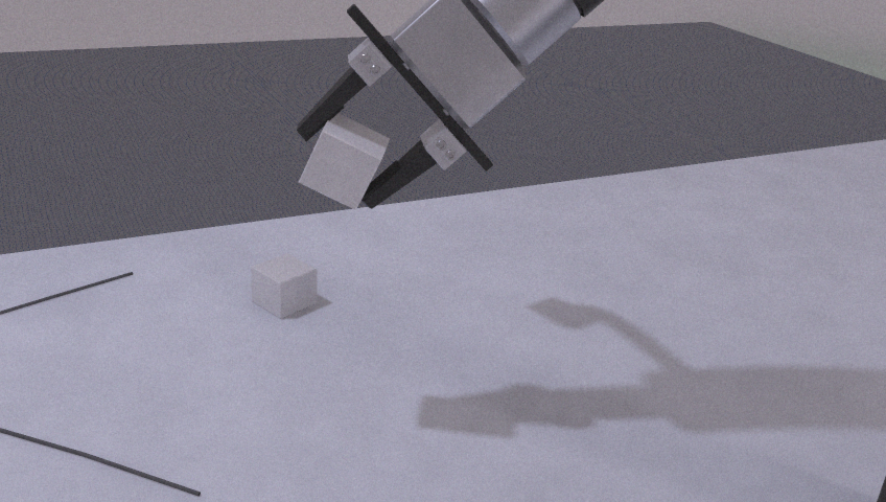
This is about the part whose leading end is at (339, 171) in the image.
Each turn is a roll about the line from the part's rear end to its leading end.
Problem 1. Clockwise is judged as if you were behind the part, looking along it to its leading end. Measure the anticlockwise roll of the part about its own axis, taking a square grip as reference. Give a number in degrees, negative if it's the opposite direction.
-23
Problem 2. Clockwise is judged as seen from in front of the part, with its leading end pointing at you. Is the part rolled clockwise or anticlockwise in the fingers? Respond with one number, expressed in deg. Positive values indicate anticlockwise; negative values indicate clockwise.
23
